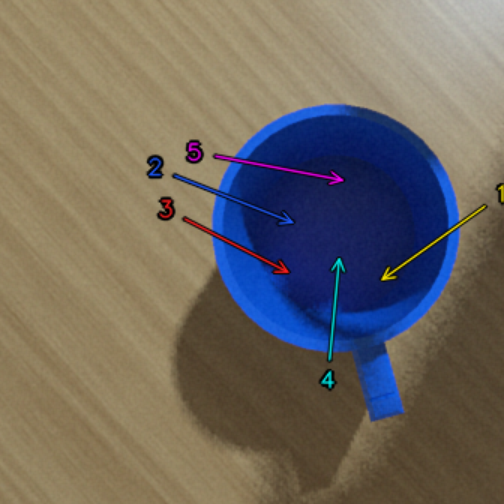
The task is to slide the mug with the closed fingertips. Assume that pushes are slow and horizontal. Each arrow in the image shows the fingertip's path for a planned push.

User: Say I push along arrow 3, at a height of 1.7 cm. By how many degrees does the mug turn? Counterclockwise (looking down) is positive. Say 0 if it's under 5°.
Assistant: 25
